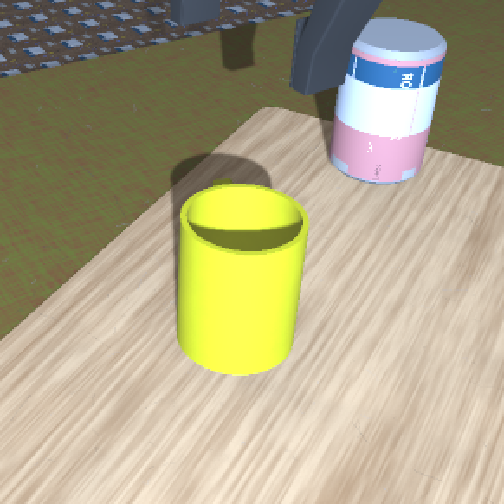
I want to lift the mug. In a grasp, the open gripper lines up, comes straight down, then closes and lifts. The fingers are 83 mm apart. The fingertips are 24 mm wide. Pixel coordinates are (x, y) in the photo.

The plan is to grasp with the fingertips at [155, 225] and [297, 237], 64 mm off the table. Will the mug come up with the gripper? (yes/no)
no
